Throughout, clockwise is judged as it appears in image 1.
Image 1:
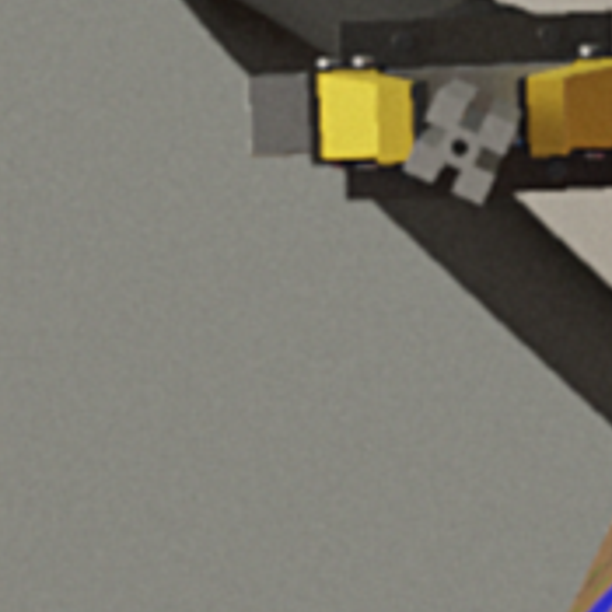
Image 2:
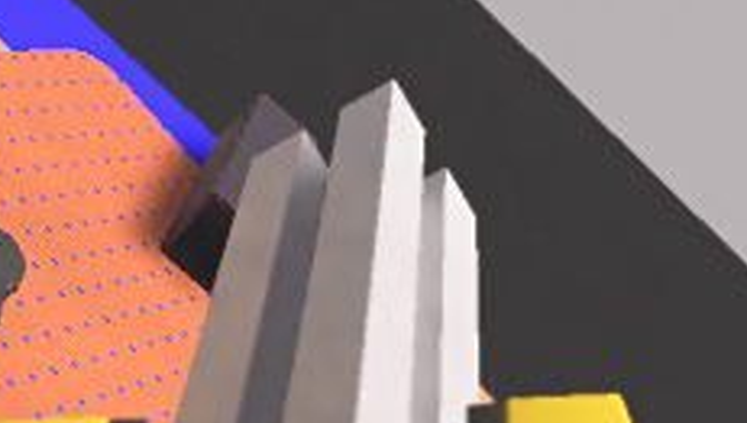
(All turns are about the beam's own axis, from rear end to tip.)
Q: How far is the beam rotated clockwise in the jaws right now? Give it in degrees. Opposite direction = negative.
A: 27
